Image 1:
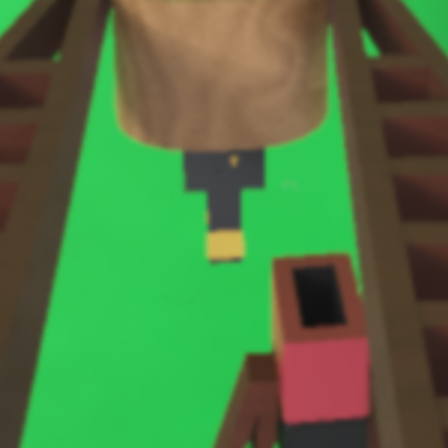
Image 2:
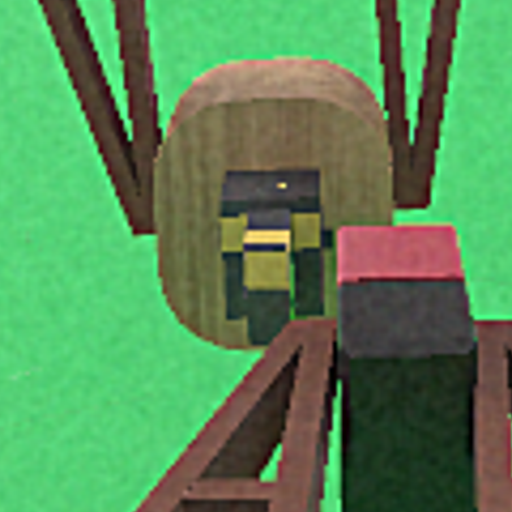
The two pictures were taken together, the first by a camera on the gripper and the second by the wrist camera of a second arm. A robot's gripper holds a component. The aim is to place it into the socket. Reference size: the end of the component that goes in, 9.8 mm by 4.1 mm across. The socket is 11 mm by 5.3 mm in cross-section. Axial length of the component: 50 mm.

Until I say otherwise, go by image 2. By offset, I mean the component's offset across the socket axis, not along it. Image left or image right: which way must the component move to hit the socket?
Image right
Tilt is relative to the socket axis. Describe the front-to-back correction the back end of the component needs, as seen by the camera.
Leaning toward the camera
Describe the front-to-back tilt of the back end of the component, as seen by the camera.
Leaning away from the camera
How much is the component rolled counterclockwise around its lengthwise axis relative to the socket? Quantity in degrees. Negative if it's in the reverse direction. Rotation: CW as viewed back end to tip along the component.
-1
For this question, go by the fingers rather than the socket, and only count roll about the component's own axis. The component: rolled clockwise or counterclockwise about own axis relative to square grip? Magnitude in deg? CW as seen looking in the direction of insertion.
Counterclockwise, 3°
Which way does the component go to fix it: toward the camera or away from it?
Toward the camera, 2 mm.
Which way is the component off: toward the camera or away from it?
Away from the camera, 2 mm.
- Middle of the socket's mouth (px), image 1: [318, 295]
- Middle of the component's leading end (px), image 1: [224, 240]
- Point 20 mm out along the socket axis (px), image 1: [320, 154]
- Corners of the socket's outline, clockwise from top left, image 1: [292, 268], [333, 265], [346, 324], [302, 327]
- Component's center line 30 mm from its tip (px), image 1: [220, 12]
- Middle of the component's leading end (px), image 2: [268, 297]
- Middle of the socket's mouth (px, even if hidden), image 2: [397, 311]
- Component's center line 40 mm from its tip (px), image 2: [280, 169]
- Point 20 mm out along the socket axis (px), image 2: [389, 227]
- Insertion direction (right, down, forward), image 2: [0.08, 0.29, -0.95]
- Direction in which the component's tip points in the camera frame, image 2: [0.07, 0.24, -0.97]
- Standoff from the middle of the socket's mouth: 8 mm
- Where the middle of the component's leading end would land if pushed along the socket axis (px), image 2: [265, 333]
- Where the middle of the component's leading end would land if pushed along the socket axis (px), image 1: [225, 293]
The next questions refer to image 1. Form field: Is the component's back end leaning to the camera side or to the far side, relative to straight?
The back end leans 3° to the far side.
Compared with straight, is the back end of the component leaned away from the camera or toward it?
Away from the camera
